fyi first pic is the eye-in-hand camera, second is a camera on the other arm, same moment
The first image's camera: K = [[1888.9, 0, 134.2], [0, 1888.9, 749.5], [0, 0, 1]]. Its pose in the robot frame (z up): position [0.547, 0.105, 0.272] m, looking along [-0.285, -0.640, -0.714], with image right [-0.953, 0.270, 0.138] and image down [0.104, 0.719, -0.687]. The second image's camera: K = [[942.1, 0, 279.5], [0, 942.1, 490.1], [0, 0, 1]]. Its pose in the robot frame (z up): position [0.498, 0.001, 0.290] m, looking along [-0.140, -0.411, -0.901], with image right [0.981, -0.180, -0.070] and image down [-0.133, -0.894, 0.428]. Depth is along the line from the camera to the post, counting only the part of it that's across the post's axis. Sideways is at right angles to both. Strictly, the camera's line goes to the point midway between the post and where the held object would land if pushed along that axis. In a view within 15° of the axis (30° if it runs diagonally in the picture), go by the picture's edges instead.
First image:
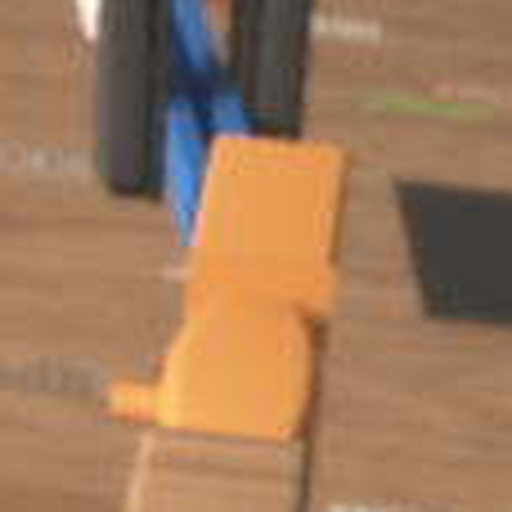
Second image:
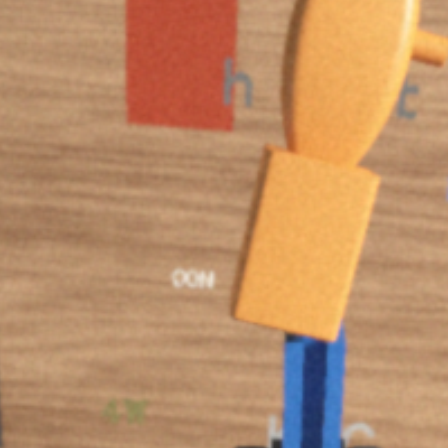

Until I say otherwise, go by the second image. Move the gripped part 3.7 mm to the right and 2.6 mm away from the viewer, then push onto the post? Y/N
No. Swing the gripped part's tail end 13° to the left and 12° toward the viewer, pivoting on its leading end. Then make that move, and guide it straight on.
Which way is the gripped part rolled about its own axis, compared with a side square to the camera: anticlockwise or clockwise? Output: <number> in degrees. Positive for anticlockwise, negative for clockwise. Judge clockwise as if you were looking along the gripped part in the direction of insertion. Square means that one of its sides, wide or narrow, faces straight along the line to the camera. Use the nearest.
6
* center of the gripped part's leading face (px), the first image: (278, 199)
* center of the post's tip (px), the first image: (227, 217)
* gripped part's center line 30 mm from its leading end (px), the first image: (236, 429)
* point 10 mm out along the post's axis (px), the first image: (243, 266)
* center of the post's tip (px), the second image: (314, 329)
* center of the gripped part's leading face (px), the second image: (280, 319)
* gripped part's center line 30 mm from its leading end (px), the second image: (357, 8)
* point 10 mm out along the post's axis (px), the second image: (317, 239)
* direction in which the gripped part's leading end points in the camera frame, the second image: [-0.24, 0.90, 0.37]
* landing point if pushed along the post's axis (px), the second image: (280, 339)
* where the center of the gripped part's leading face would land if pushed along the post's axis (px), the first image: (273, 189)
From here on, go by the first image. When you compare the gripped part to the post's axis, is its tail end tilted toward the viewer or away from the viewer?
away
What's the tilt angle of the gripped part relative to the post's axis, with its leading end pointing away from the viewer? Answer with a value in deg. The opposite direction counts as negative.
-5
